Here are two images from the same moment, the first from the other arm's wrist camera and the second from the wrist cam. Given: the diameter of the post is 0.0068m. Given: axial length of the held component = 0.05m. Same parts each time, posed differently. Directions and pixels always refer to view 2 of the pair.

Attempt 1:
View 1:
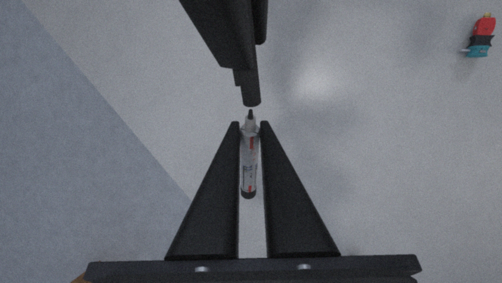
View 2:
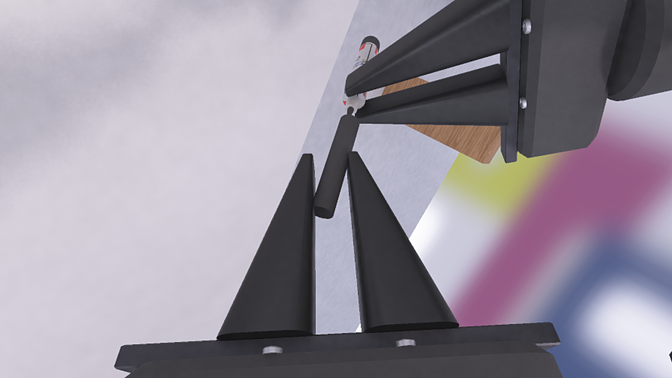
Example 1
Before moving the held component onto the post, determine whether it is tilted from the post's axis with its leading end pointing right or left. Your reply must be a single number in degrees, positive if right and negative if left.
0
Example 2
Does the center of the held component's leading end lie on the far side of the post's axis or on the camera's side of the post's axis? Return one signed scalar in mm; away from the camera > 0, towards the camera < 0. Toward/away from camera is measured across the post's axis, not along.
-1.6
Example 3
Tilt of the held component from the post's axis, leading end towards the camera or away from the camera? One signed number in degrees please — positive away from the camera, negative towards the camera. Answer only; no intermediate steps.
-10
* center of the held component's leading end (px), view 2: (350, 121)
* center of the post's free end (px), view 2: (348, 115)

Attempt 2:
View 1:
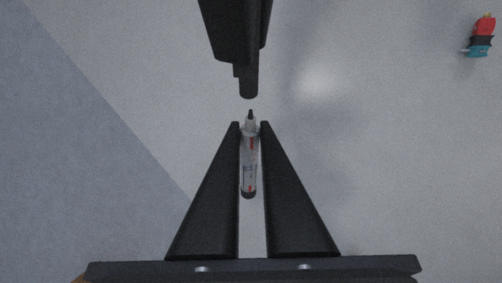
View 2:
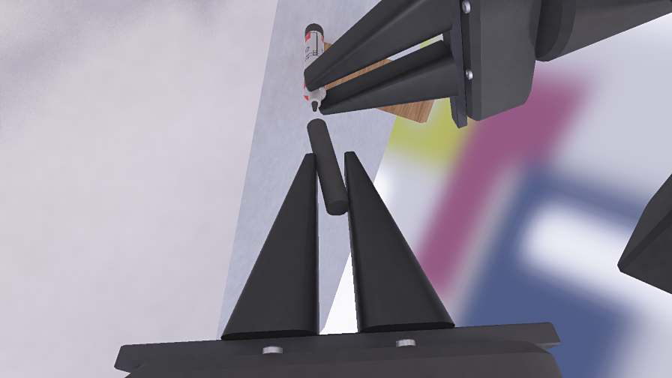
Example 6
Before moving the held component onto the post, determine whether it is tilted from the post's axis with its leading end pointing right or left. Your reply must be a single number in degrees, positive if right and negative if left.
-9
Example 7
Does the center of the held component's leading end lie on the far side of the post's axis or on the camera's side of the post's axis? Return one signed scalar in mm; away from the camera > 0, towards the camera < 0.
1.0
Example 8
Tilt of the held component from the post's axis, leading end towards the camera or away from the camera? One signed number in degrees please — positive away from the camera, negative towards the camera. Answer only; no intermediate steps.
3
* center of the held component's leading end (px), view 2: (316, 126)
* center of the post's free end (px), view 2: (314, 110)

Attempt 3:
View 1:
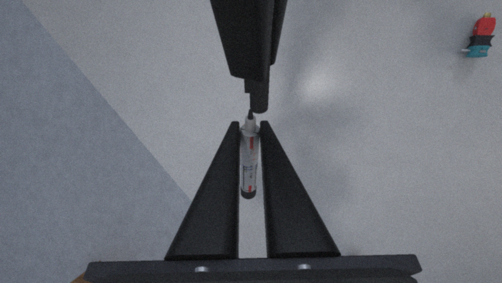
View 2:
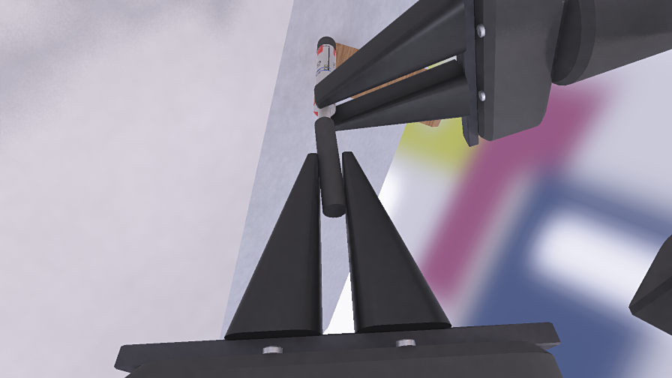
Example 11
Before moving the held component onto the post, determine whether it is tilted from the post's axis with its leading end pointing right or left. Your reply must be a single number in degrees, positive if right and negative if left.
-6
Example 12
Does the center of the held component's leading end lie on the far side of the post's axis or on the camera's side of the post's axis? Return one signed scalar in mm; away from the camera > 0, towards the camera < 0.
-4.8
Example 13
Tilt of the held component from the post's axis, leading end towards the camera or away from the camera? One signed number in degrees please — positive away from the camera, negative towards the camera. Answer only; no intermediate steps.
0
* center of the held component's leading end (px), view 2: (324, 124)
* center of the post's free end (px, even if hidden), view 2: (323, 127)

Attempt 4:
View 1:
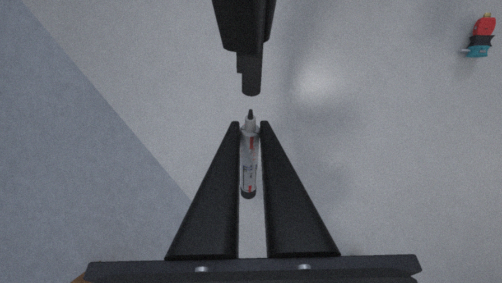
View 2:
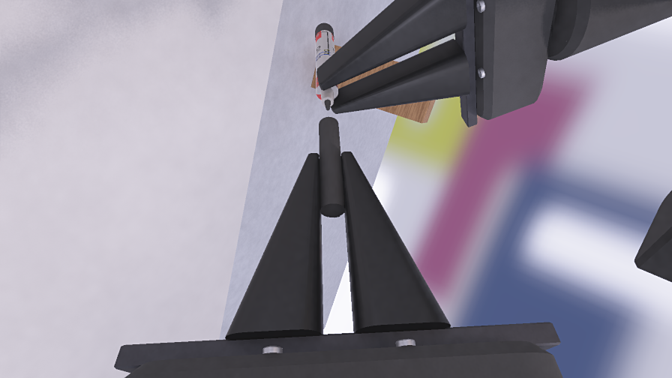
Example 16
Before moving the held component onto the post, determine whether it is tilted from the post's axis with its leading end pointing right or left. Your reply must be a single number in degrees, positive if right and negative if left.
0
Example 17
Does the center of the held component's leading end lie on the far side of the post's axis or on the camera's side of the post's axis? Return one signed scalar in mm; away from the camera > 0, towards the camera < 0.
0.0
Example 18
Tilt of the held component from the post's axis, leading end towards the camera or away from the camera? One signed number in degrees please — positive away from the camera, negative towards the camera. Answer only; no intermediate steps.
0
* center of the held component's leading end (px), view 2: (328, 124)
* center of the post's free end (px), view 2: (327, 108)

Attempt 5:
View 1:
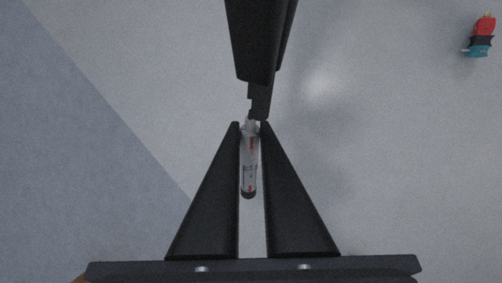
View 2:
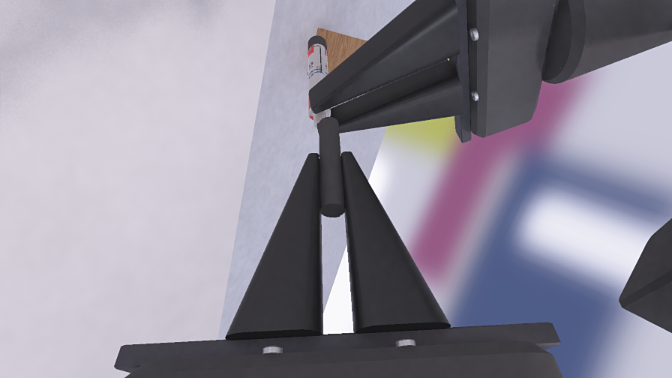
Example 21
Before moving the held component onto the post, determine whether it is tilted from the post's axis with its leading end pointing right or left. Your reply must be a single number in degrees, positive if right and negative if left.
0
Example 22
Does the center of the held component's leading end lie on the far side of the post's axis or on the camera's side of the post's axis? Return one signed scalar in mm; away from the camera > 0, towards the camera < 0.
-6.4
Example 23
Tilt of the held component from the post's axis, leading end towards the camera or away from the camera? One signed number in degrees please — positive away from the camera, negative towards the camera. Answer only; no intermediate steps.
3
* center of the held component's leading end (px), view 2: (328, 124)
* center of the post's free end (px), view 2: (320, 132)
